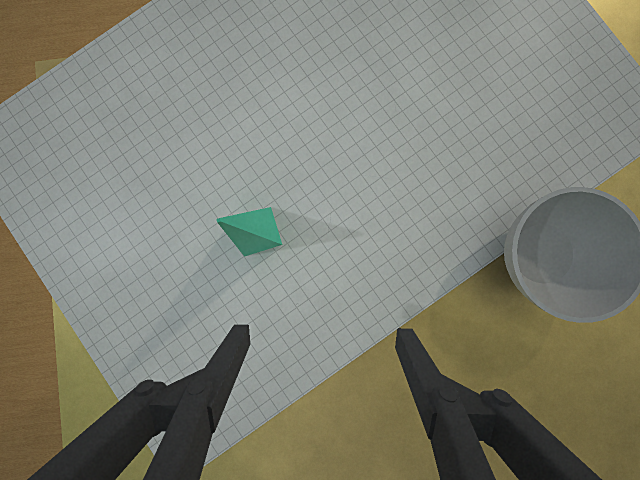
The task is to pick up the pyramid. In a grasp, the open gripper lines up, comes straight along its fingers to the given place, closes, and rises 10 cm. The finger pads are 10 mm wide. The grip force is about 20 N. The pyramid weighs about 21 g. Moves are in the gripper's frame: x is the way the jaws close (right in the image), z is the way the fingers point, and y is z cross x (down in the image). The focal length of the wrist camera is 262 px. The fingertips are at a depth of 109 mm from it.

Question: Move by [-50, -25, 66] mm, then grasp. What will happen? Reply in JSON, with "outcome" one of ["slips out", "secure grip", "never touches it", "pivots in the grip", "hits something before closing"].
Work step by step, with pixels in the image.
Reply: Open fingertips: [197, 232] and [293, 234]
Their height above the table: 33 mm
Way in: clear.
The fingers overlap it by 21 mm from their tips.
Width at the pads: 19 mm
Once gripped, the pads press on it about 20° from head-on.
Weight: about 21 g
Center of mass: [250, 229]
The pads can hold that.
Answer: {"outcome": "secure grip"}
